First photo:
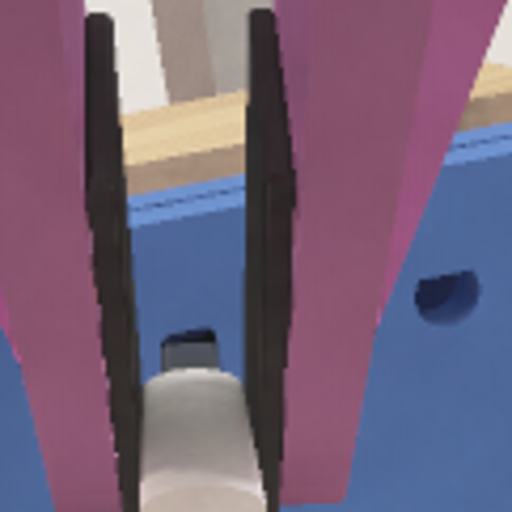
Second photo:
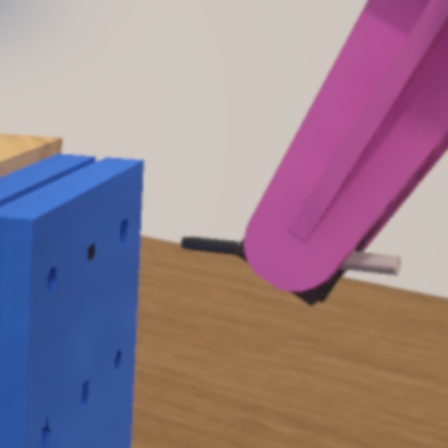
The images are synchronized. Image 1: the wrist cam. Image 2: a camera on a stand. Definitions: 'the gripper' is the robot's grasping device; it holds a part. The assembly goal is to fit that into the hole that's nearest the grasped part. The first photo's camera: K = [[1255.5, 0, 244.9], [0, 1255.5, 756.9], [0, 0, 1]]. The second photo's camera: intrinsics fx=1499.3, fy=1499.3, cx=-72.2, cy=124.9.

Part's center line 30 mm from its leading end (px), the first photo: [202, 500]
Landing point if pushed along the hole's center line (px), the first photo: [174, 311]
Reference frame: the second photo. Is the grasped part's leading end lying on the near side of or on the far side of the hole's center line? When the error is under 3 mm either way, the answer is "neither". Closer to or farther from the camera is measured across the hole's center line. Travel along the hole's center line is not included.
neither
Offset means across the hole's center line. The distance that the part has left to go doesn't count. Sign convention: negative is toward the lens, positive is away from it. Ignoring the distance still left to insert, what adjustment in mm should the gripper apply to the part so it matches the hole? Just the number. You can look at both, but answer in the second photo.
1
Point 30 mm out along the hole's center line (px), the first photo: [230, 457]
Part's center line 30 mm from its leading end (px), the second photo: [387, 264]
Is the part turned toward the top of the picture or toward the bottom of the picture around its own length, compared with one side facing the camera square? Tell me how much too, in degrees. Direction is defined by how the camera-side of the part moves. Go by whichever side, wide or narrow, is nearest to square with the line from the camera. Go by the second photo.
Unclear from this view: probably between 1° up and 28° down. A closer look or another angle would help.
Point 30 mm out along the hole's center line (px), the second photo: [287, 271]
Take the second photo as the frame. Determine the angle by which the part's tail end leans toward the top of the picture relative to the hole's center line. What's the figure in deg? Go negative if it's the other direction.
-1
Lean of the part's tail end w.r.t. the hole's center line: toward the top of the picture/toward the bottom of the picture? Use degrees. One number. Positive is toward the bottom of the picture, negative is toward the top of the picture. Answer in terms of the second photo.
1
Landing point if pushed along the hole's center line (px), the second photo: [90, 233]
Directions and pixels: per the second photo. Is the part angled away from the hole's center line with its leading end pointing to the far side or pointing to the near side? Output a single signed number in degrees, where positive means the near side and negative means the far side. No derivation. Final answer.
-4
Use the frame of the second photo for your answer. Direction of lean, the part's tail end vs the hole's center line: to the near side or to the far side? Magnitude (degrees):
Near side, 4°
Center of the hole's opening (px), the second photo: [91, 252]
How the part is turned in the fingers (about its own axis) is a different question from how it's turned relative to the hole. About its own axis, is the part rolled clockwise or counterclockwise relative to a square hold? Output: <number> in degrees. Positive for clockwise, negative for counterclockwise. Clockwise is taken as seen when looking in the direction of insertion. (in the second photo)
0
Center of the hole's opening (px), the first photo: [189, 345]
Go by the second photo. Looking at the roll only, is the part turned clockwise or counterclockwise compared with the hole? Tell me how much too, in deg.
Clockwise, 8°
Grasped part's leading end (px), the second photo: [183, 242]
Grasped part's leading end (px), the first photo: [190, 354]
